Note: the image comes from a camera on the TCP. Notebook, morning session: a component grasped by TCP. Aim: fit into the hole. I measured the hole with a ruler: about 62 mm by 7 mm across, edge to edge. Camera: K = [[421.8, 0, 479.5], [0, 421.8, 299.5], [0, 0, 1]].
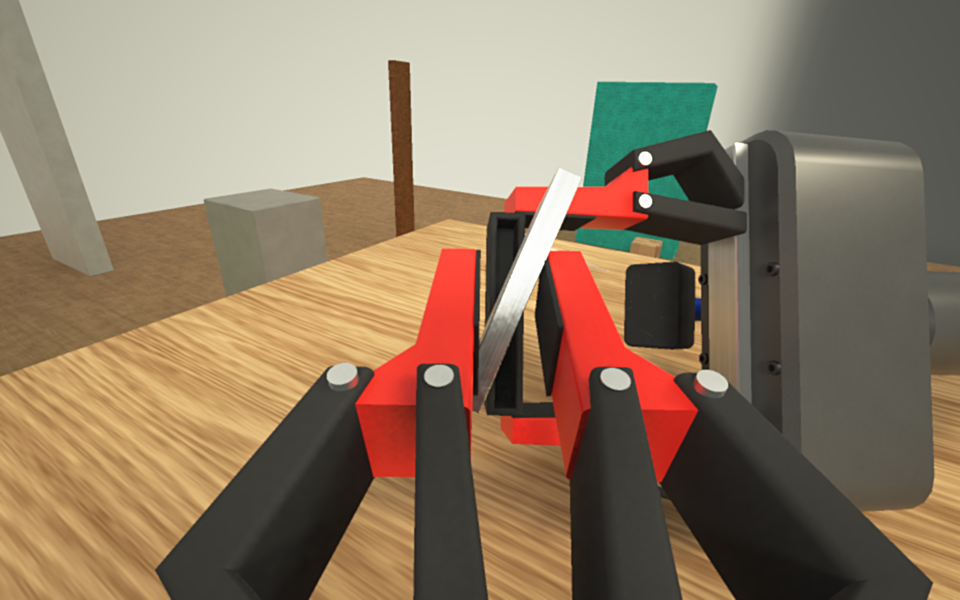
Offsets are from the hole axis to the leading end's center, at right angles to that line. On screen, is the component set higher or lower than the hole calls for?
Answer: higher

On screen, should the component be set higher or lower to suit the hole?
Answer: lower

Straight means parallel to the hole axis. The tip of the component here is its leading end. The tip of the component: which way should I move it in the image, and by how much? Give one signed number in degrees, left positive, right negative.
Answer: 2°

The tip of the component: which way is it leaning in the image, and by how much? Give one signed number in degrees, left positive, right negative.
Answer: -2°

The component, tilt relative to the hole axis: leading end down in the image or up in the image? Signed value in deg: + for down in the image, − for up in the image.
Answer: 0

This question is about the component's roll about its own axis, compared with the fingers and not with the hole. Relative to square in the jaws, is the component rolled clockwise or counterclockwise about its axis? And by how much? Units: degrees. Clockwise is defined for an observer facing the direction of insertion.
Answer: clockwise, 23°

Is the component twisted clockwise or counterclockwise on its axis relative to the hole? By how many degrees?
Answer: clockwise, 23°

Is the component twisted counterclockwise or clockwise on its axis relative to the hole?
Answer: clockwise
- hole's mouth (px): (506,312)
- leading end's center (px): (508,297)
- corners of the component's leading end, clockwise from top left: (537,207), (554,215), (478,389), (461,381)
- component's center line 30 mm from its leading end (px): (517,290)
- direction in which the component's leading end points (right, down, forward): [0.00, 0.05, 1.00]
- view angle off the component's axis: 5°

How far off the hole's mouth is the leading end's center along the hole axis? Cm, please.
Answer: Unclear from nearly end-on: about 0 to 1.3 cm. A side view would settle it.
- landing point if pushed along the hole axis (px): (507,297)
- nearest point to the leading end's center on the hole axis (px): (507,312)
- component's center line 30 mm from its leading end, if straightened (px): (521,290)
